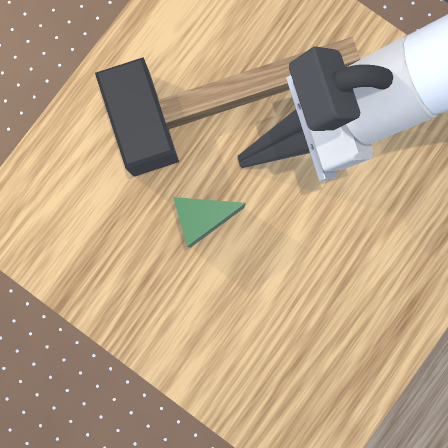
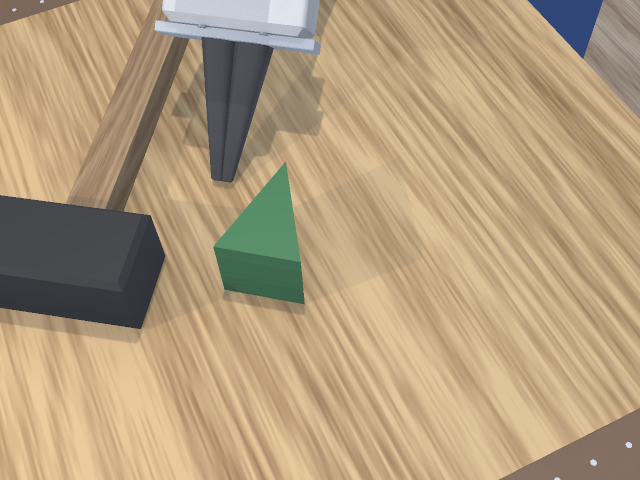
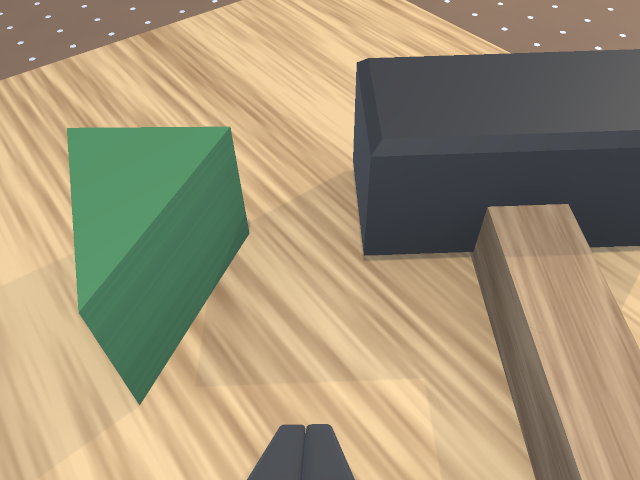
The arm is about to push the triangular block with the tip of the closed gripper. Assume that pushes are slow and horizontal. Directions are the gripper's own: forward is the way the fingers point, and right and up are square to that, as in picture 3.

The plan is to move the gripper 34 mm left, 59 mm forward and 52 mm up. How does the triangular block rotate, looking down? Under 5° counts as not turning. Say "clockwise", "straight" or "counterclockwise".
counterclockwise

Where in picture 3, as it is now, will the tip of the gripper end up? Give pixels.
(204, 196)

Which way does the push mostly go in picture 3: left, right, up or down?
up
